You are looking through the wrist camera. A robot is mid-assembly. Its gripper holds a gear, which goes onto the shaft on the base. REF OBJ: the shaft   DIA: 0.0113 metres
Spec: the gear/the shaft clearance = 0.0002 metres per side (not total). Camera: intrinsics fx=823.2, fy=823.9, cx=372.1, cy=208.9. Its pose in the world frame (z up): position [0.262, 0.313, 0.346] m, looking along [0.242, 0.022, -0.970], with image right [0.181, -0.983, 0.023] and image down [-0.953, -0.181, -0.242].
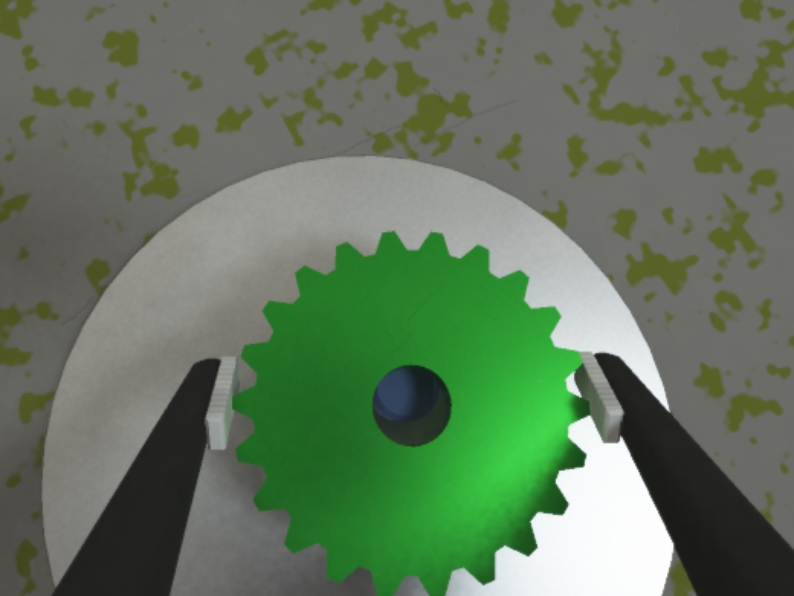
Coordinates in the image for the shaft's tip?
x=405, y=385

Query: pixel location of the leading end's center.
x=408, y=406

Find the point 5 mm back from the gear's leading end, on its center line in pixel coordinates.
x=410, y=405

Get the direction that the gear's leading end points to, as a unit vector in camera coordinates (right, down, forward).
[-0.02, 0.25, 0.97]

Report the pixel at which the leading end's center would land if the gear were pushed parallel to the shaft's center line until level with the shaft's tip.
x=406, y=406

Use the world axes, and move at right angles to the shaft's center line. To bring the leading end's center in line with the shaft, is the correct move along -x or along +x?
+x

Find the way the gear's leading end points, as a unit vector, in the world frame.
[-0.01, 0.00, -1.00]

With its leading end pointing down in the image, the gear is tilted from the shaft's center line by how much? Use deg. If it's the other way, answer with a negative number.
0

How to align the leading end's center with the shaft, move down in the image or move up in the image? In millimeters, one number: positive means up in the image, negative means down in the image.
+3.2

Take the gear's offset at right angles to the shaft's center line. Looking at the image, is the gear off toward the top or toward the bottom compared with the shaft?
It's off toward the bottom of the image.
